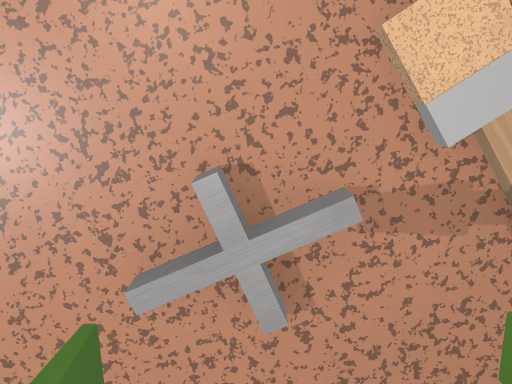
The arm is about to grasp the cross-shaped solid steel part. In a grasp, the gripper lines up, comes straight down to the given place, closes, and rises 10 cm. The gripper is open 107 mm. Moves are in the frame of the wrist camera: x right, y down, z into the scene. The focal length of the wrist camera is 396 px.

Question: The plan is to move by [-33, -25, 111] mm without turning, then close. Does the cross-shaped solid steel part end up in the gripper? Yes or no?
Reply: No
